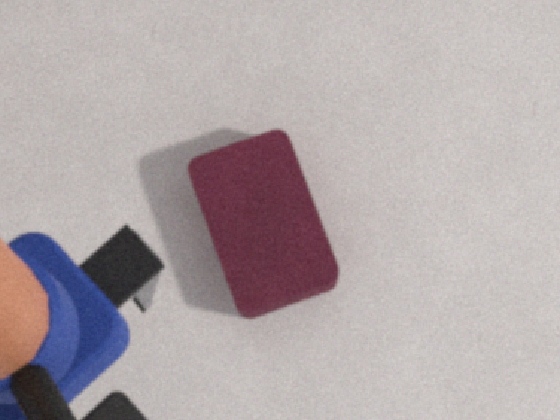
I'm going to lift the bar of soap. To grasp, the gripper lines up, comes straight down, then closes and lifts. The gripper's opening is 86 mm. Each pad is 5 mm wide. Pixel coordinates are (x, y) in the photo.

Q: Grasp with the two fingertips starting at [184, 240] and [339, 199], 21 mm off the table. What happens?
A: It's held firmly, and lifts cleanly.
